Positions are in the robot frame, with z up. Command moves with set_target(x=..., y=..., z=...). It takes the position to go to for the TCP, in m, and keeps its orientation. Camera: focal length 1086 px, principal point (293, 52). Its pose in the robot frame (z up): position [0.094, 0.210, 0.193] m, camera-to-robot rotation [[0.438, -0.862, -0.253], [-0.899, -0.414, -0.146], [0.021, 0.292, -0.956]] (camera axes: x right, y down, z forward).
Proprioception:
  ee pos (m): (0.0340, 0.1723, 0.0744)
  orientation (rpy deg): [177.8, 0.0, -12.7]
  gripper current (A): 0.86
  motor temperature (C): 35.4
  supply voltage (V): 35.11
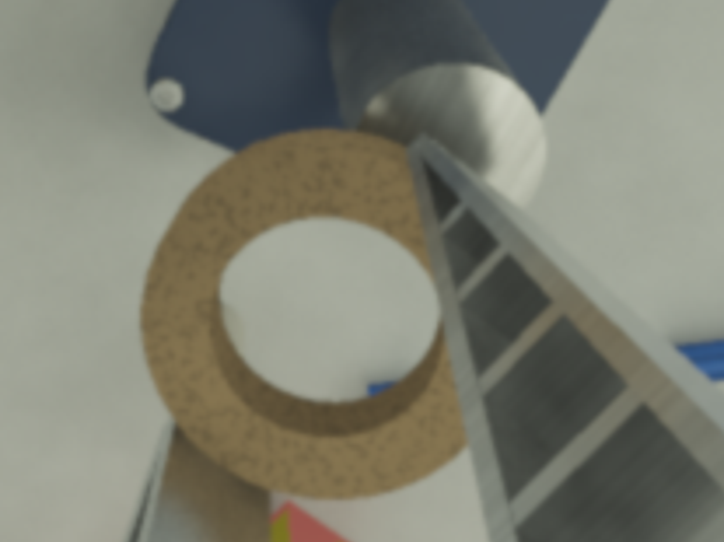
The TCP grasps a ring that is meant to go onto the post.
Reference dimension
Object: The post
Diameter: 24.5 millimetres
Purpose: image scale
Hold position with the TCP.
set_target(x=0.0340, y=0.1723, z=0.0744)
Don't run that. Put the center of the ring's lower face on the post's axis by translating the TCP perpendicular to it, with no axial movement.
set_target(x=0.0568, y=0.1668, z=0.0744)
